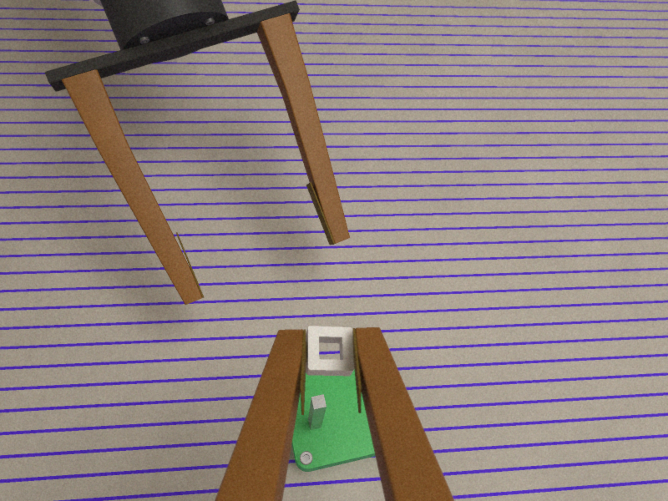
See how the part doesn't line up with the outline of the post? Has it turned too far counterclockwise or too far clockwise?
clockwise

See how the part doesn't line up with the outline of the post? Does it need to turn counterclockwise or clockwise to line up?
counterclockwise

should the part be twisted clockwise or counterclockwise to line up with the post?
counterclockwise
